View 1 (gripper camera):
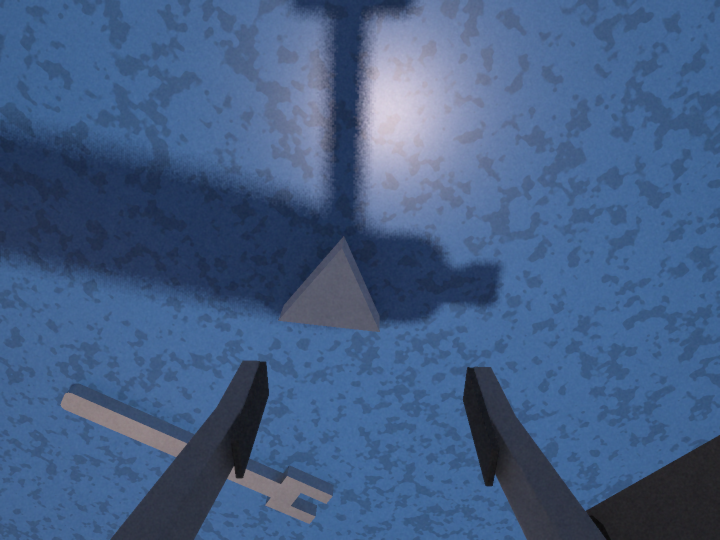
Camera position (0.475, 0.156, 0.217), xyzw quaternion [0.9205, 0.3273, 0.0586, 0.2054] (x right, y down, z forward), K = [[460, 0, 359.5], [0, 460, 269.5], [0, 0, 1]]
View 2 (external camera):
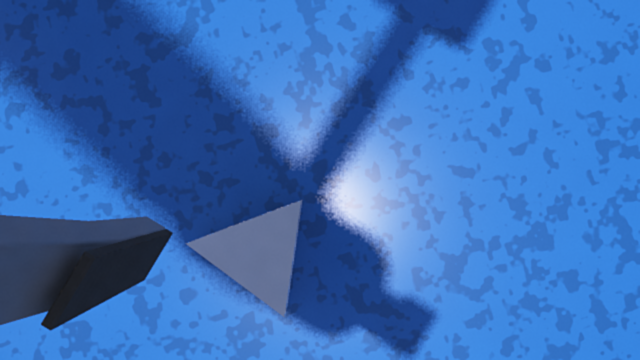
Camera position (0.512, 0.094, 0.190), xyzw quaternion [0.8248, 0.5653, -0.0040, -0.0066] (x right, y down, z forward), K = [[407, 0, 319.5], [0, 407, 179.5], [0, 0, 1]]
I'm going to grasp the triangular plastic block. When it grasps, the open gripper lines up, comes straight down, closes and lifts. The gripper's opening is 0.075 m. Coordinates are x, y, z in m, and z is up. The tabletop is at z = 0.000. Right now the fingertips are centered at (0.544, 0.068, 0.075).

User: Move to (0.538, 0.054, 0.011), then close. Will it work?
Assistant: Yes.
